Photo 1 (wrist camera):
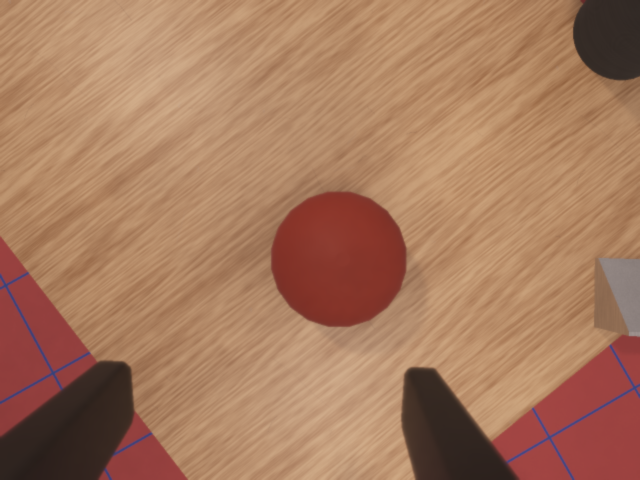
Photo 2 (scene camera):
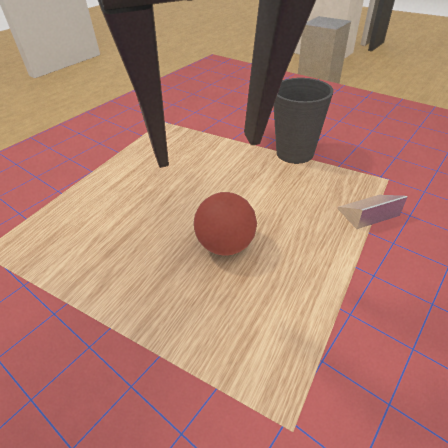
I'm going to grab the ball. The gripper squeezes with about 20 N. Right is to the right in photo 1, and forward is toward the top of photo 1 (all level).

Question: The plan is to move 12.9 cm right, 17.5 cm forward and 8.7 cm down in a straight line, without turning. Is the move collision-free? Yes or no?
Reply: No
